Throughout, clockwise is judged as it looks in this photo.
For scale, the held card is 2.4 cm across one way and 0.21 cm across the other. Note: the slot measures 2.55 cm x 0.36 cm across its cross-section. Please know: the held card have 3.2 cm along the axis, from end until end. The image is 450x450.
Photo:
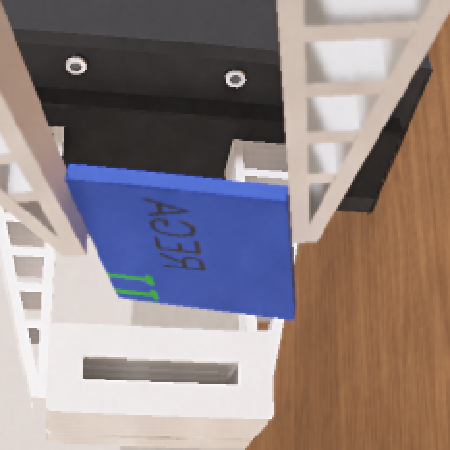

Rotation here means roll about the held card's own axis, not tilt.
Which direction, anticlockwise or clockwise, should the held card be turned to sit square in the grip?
anticlockwise

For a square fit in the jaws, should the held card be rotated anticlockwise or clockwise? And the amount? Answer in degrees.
anticlockwise, 11 degrees
